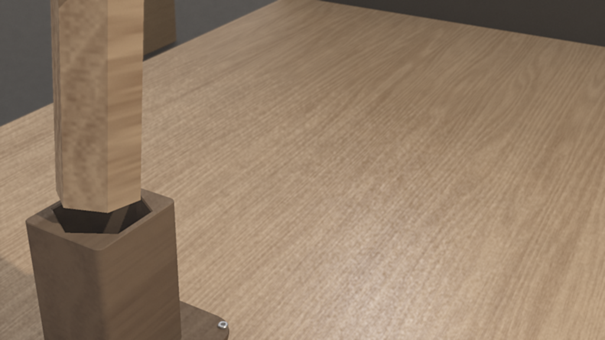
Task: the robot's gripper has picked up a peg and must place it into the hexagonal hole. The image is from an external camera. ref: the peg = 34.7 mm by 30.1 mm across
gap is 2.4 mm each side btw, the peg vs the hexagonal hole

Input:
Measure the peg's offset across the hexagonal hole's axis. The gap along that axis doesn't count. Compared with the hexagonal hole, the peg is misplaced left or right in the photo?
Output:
Left

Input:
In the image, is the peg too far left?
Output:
Yes

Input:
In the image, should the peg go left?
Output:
No

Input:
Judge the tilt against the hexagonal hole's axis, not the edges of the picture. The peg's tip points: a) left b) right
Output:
a

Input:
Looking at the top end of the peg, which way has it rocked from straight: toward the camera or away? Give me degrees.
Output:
Away from the camera, 5°

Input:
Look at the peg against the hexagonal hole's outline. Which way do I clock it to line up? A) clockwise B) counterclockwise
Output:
B
